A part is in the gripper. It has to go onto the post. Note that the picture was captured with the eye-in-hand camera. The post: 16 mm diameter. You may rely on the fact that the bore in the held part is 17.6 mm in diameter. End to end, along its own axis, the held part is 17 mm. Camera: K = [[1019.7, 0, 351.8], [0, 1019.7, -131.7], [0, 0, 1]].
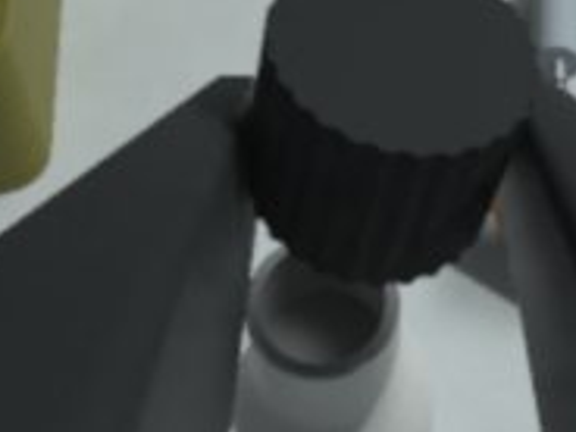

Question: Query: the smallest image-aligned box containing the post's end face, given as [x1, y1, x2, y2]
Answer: [244, 230, 399, 378]
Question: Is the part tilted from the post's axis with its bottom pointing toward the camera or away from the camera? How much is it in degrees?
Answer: 0°
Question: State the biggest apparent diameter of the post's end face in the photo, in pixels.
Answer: 157 px
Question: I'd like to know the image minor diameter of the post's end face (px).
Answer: 146 px
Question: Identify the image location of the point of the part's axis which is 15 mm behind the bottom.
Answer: (398, 59)
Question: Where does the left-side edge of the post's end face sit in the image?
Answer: (243, 308)
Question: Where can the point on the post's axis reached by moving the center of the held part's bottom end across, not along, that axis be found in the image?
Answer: (309, 183)
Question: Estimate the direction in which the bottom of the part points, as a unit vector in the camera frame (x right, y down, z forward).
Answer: [-0.17, 0.79, 0.59]
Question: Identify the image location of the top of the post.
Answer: (322, 300)
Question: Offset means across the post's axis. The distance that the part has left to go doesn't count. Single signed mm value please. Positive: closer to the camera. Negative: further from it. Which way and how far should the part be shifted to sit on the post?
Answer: 0.7
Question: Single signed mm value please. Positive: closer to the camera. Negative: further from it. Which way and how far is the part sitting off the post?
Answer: -0.7
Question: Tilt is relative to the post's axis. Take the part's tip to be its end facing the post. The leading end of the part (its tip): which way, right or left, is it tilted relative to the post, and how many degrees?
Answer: Left, 12°
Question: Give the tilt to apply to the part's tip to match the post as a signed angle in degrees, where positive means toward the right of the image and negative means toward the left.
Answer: +12°
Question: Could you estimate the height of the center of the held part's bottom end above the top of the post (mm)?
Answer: 19.8 mm
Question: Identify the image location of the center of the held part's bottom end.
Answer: (366, 171)
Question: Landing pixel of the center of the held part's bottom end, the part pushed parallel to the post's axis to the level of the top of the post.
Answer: (373, 288)
